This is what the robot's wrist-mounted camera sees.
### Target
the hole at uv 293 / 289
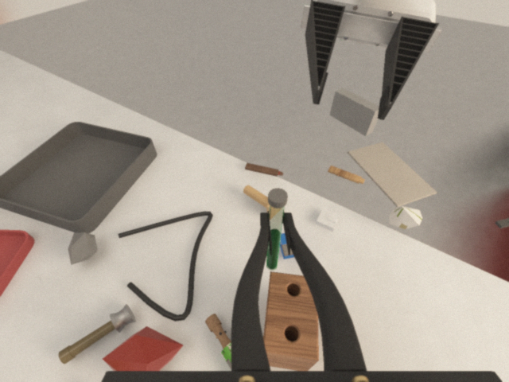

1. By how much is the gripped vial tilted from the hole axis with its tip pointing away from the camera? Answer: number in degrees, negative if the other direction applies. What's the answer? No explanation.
0
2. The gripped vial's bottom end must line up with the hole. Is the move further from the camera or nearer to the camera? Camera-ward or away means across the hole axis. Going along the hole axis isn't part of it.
nearer
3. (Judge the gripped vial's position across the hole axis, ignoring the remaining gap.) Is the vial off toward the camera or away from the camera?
away from the camera
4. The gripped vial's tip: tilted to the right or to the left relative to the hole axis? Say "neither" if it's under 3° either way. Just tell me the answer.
neither
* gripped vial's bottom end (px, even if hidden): (271, 265)
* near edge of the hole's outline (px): (292, 295)
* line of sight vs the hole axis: 22°
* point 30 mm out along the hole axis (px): (297, 274)
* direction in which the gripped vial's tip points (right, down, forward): [0.01, 0.66, 0.76]
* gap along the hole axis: 0.2 mm
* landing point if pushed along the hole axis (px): (271, 265)
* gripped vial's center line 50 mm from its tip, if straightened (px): (275, 236)
